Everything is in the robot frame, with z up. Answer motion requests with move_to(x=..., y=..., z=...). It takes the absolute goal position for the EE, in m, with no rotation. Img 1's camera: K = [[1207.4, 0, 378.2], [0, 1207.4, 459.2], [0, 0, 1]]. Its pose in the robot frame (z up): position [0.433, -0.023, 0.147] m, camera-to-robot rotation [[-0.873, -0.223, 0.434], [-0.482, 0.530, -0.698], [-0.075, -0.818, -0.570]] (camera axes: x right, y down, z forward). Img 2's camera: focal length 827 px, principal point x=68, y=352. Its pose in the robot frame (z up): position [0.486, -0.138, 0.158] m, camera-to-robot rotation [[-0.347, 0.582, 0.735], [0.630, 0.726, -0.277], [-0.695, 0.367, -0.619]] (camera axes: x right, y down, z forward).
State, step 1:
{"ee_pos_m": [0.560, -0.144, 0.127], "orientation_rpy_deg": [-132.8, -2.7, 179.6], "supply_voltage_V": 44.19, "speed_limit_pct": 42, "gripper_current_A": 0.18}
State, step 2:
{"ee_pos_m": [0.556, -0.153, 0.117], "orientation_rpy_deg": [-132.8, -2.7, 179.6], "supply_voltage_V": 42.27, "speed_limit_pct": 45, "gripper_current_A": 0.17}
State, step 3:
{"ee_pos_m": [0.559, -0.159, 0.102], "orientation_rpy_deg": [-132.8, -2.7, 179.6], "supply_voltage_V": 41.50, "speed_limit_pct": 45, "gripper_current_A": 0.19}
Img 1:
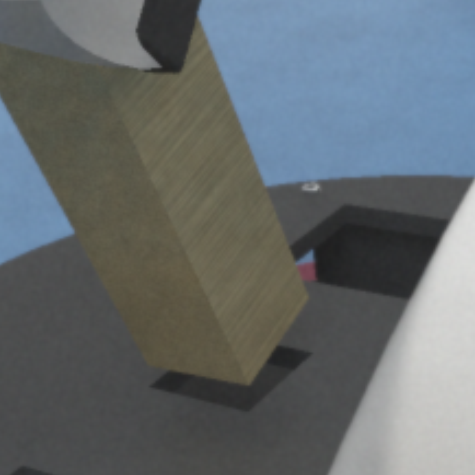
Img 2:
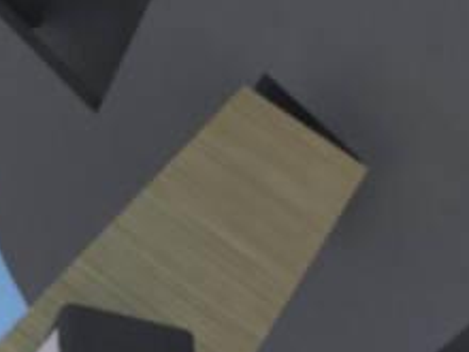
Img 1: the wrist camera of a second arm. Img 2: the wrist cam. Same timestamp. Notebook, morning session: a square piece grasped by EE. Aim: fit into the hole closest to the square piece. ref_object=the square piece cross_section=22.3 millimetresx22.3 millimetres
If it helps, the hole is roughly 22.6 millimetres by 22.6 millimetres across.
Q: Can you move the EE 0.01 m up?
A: move_to(x=0.559, y=-0.159, z=0.112)

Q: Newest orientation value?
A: [-132.8, -2.7, 179.6]

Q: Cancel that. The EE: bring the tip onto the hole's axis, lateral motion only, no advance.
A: move_to(x=0.563, y=-0.163, z=0.102)
